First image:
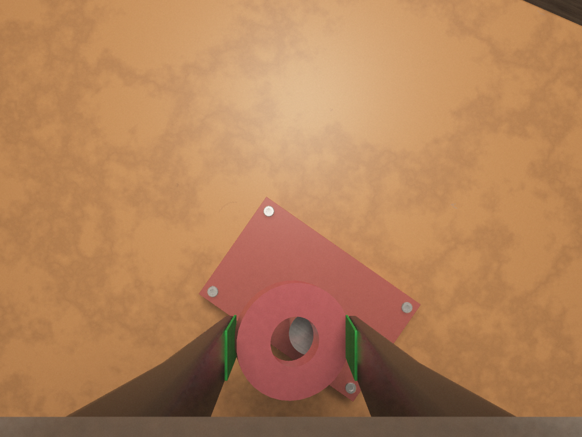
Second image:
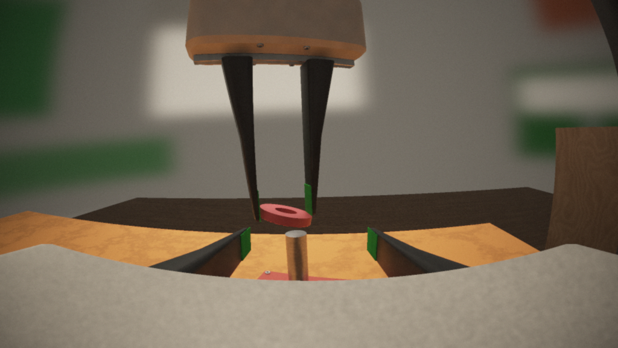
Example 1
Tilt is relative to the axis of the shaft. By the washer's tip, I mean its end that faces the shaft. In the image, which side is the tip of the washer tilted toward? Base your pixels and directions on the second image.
Left
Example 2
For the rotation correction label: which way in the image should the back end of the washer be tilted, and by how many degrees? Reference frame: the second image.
Left, 14°
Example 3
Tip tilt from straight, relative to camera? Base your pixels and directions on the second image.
3° toward the camera.
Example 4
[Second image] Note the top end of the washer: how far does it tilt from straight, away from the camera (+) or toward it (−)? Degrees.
3°
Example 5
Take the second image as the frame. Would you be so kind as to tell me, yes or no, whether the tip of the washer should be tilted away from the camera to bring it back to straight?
Yes
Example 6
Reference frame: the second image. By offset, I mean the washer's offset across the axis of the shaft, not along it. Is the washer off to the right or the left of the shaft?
It's off to the left.
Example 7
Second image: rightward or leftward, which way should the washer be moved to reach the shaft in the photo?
rightward
